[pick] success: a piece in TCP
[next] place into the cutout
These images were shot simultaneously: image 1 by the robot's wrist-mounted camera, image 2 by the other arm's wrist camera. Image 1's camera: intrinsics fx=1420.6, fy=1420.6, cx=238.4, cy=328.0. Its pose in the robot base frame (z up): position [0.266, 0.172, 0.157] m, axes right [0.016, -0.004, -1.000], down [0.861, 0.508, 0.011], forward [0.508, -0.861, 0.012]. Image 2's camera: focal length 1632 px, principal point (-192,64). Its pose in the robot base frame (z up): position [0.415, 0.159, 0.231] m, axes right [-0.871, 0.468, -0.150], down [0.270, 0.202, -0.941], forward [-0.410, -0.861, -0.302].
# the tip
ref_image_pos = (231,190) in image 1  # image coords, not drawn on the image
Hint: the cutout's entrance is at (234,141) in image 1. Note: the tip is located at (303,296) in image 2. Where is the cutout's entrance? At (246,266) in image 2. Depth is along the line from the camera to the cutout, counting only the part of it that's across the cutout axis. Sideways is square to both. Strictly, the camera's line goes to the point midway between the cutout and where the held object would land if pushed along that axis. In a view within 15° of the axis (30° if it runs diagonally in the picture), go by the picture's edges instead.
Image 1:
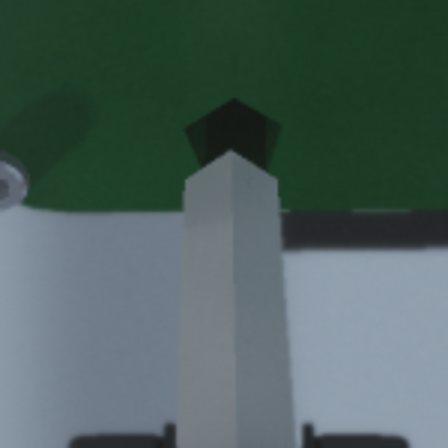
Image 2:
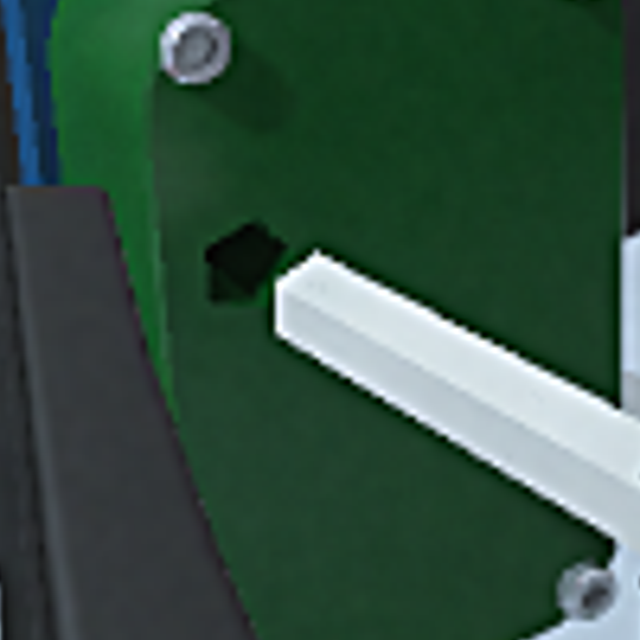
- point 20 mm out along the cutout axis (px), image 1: (234,287)
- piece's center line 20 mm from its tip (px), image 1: (233,320)
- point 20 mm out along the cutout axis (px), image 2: (360,356)
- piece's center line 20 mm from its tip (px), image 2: (467,388)
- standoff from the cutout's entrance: 8.7 mm
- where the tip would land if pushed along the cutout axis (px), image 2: (257,260)
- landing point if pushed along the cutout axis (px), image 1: (231,131)
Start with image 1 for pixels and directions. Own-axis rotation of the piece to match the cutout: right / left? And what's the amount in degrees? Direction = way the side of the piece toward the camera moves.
0.9 degrees left
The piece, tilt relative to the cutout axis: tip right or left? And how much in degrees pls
0.8 degrees left
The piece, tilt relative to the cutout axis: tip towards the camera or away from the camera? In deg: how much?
9.5 degrees away
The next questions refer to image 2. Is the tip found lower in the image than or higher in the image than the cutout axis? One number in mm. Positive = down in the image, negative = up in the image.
-1.1
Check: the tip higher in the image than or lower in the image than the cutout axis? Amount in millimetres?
1.1 mm higher
